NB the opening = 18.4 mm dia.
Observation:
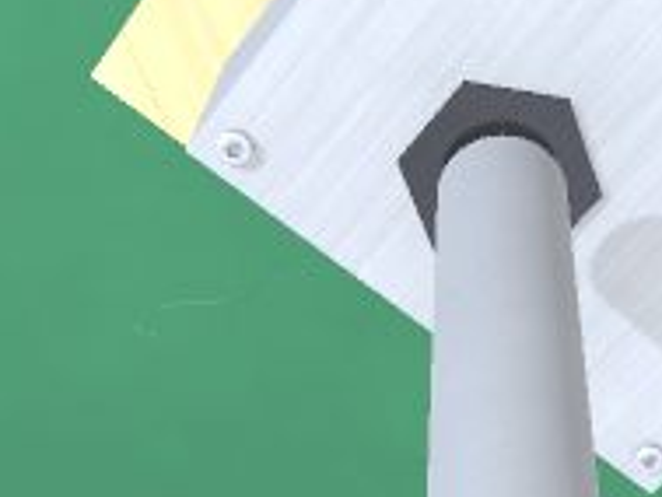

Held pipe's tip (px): (502, 195)
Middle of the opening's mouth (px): (500, 179)
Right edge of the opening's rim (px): (560, 176)
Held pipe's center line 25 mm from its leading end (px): (505, 289)
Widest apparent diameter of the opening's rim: 121 px
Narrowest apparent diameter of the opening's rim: 114 px
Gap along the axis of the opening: 17.2 mm
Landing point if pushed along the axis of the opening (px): (500, 151)
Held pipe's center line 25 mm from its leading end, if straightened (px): (505, 271)
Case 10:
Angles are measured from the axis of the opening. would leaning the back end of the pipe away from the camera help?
no
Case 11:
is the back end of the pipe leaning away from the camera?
yes
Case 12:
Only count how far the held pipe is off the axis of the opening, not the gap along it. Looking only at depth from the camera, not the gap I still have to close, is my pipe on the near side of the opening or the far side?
It's on the near side.
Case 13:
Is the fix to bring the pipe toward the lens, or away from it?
Away from the lens, 4.5 mm.
